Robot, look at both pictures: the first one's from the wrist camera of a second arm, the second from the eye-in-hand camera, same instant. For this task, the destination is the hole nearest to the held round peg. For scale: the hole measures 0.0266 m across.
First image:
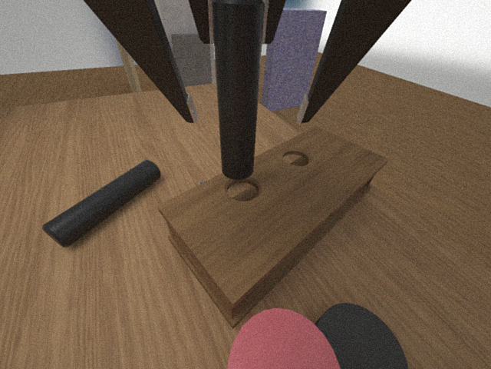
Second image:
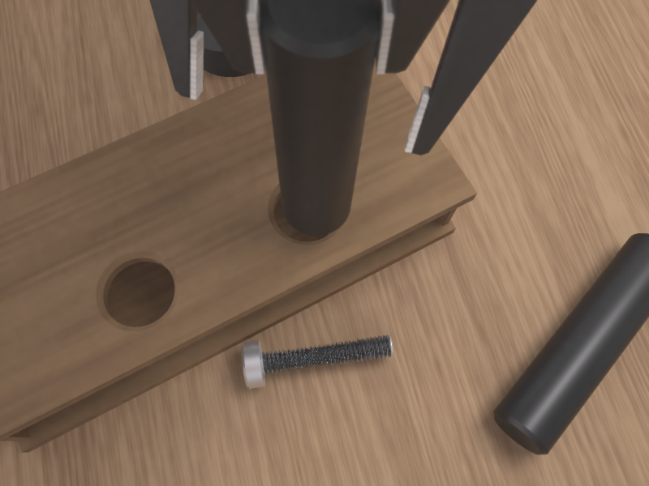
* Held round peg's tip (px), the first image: (237, 171)
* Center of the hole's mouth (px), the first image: (243, 187)
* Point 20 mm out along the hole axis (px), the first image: (243, 168)
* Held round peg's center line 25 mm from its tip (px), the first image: (237, 144)
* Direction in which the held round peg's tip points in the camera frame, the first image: [-0.03, 0.74, 0.68]
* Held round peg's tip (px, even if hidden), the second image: (316, 205)
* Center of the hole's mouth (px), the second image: (307, 207)
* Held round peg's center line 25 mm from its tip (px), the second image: (317, 175)
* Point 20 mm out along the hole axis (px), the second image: (306, 186)
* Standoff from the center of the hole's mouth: 0.0141 m
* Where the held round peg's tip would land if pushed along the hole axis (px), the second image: (316, 219)
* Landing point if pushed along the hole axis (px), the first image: (237, 184)
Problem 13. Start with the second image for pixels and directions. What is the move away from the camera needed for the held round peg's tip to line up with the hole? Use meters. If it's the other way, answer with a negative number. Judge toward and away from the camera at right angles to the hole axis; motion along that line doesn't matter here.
0.0051
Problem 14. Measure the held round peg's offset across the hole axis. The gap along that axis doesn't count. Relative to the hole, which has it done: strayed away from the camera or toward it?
toward
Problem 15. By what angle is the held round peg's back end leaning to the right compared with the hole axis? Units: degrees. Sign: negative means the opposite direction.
1
